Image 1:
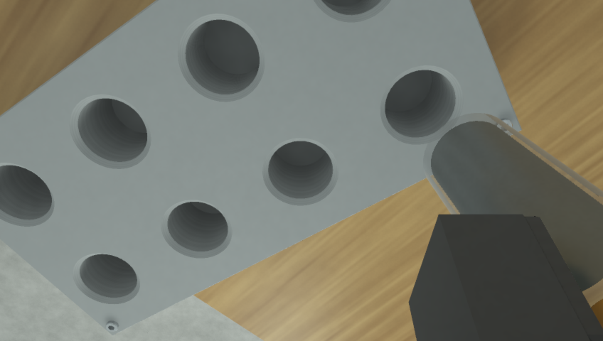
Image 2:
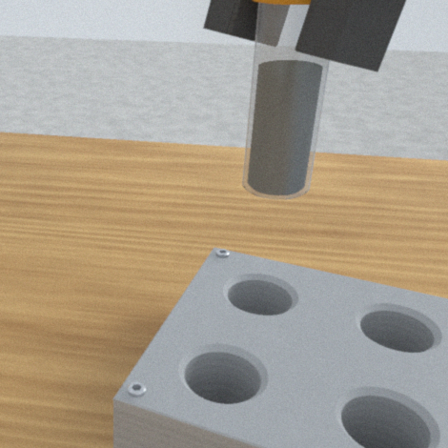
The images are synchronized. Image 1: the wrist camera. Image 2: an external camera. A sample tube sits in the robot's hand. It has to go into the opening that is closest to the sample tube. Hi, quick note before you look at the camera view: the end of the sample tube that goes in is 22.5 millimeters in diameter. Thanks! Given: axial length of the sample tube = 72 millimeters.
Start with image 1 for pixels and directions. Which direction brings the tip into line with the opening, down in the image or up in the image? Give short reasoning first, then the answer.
Tip at (466, 154), opening at (421, 106)
Gap along the axis ≈ 45.4 mm
Pushed straight in, it lands at (419, 100)
Its miss has a component of 6.3 px up in the image
Scale that way ≈ 2.79 px/mm
Offset = 6.3 / 2.79 = 2.3 mm
Final answer: down
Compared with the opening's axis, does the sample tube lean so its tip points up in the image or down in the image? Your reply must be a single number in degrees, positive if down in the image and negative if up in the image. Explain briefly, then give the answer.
Tip at (466, 154)
30 mm back along its center line: (532, 221)
If it were straight, that would be at (526, 223)
The difference has a component of 1.5 px up in the image
At about 4.76 px/mm, that's 1.5 / 4.76 = 0.3 mm
Its rear end leans asin(0.3 / 30) = 1° that way, so its tip points down in the image
Final answer: 1
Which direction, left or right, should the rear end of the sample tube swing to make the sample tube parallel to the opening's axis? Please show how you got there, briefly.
Tip at (466, 154)
30 mm back along its center line: (532, 221)
If it were straight, that would be at (526, 223)
The difference has a component of 5.6 px right
At about 5.46 px/mm, that's 5.6 / 5.46 = 1.0 mm
Its rear end leans asin(1.0 / 30) = 2° that way, so its tip points left
Final answer: left
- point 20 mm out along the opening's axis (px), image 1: (438, 127)
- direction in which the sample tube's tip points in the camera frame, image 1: [-0.03, -0.44, 0.90]
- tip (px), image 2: (275, 187)
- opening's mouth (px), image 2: (260, 293)
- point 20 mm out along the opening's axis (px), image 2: (267, 248)
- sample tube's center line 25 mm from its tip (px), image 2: (284, 114)
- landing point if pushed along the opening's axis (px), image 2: (257, 296)
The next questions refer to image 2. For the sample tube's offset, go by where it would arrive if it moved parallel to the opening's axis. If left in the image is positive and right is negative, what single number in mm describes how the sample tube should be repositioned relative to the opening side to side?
-0.8 mm
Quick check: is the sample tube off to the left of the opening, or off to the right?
It's off to the left.
